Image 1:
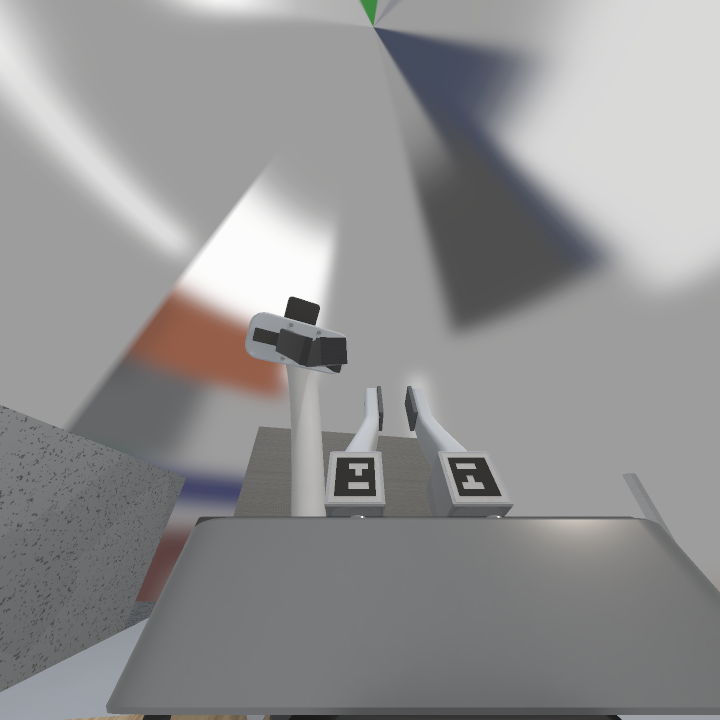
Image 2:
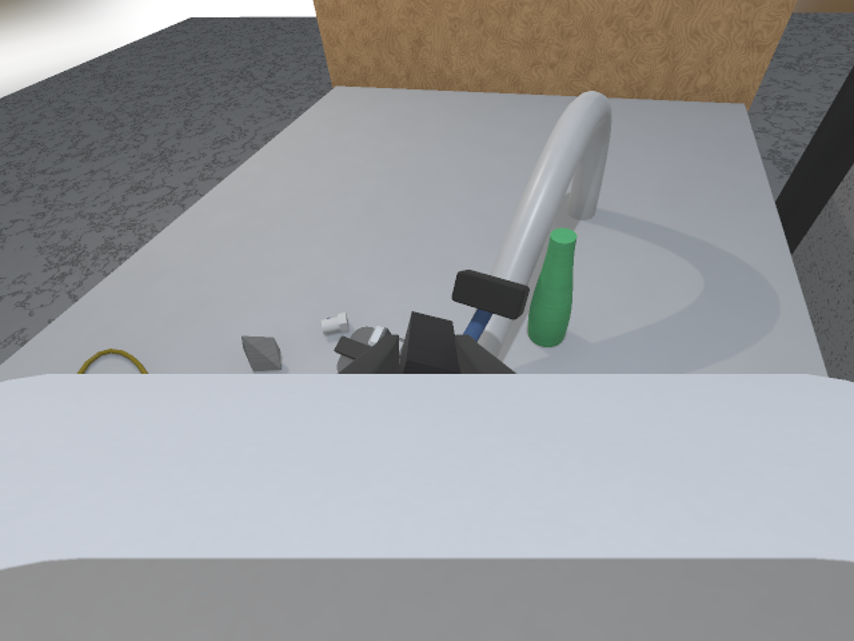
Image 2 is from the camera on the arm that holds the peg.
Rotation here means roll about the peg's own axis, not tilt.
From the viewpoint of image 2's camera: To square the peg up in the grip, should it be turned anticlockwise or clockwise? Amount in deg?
anticlockwise, 14°
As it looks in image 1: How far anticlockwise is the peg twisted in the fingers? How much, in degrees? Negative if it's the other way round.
14
